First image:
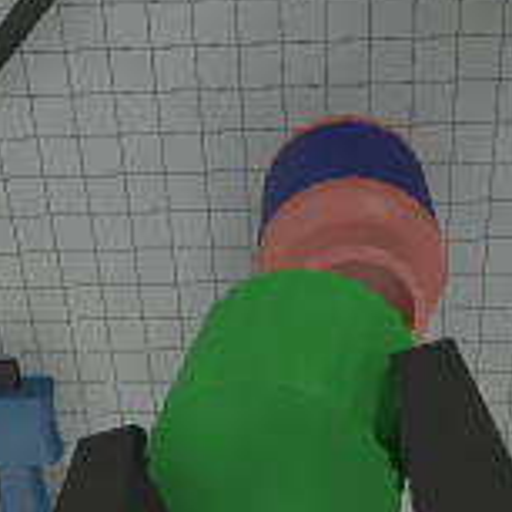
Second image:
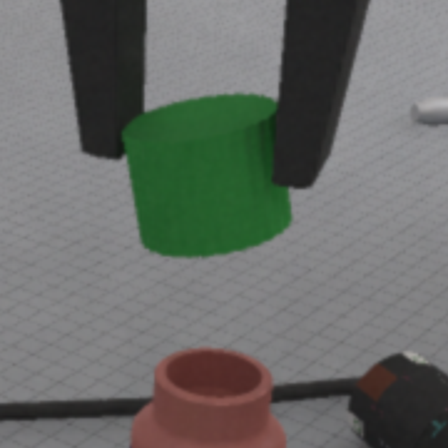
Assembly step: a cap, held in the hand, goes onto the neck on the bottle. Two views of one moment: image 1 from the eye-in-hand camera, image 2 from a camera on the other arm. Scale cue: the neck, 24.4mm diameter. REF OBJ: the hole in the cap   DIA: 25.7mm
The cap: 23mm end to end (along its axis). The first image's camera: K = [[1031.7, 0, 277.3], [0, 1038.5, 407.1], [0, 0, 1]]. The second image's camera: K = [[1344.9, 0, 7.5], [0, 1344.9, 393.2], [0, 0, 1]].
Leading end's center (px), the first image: [308, 367]
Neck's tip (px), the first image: [353, 316]
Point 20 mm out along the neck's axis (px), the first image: [358, 383]
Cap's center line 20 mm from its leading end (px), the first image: [276, 465]
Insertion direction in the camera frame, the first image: [0.02, -0.56, 0.83]
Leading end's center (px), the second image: [215, 228]
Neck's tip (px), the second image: [213, 373]
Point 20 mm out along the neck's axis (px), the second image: [221, 286]
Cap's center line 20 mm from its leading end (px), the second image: [202, 134]
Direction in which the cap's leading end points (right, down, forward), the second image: [0.20, 0.88, 0.42]
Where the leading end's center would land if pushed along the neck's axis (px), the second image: [205, 349]
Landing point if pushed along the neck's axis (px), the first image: [308, 272]
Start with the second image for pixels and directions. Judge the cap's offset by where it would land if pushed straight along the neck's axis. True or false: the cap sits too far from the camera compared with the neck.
True
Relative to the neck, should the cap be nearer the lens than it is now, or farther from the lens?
Nearer
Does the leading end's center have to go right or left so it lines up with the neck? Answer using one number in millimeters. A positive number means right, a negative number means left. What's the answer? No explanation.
2
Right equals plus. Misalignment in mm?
-2 mm
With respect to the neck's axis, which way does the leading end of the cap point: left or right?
Right
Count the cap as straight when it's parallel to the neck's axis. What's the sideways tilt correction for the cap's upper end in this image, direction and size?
Right, 12°
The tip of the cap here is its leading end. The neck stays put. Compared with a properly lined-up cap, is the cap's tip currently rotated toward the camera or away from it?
The tip is rotated 2° toward the camera.
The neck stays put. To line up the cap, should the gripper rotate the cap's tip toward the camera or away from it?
Rotate the tip 2° away from the camera.
